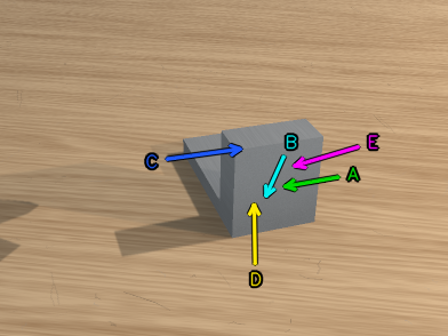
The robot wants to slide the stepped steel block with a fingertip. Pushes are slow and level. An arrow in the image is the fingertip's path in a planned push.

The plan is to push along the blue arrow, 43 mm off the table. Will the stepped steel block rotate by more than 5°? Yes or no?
Yes
